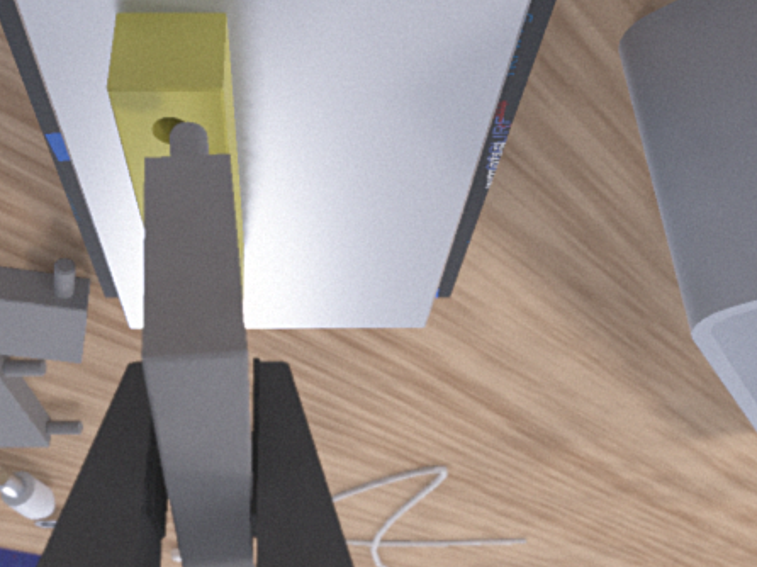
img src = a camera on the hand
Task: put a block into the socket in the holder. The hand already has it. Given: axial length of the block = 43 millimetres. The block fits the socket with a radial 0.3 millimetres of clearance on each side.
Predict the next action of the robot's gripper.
Swing the block's rear end 4.0 deg to the left and 12.3 deg further from the camera, pivoting on its leading end. Shift the block 2.0 mm to the left and 5.5 mm further from the camera. Then push it straight in.

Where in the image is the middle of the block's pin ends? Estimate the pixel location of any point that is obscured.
[200, 264]

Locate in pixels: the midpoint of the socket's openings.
[189, 232]

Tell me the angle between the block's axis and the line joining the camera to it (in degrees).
44.5

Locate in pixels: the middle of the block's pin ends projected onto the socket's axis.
[186, 282]

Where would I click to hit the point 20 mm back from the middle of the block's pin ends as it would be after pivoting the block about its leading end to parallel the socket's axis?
[194, 382]

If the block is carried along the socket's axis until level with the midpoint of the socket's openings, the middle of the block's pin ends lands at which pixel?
[203, 213]
